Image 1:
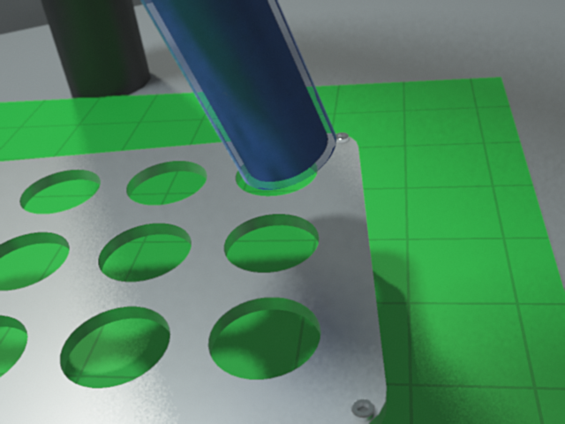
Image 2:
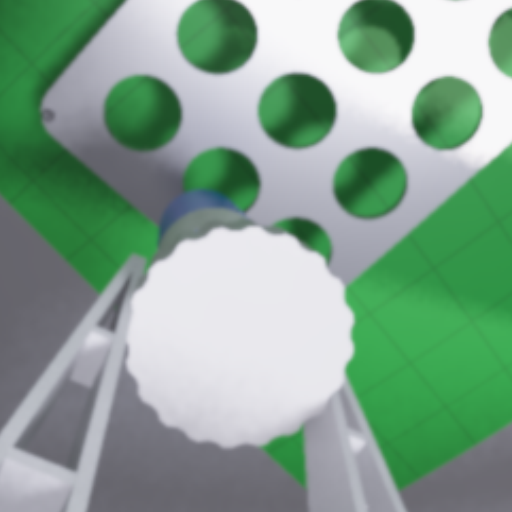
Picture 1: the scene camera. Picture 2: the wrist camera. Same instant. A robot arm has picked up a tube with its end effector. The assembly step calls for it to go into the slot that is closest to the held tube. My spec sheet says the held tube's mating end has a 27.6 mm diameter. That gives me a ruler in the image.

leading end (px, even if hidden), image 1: (289, 156)
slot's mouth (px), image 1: (271, 241)
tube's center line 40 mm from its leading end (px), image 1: (225, 29)
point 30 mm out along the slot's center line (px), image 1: (257, 153)
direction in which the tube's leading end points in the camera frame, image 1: [0.38, 0.69, 0.62]
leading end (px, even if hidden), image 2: (201, 231)
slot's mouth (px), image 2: (221, 184)
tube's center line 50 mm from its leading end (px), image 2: (210, 257)
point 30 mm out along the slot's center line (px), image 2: (219, 216)
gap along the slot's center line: 28 mm
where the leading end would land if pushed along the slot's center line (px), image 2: (205, 200)
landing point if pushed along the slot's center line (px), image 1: (300, 239)
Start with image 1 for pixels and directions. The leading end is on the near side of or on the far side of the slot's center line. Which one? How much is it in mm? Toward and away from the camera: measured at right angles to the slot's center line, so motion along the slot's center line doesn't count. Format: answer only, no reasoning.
near side, 1 mm
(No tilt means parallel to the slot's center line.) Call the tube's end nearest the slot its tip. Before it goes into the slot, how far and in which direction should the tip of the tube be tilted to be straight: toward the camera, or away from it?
5° toward the camera
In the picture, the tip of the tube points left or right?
right
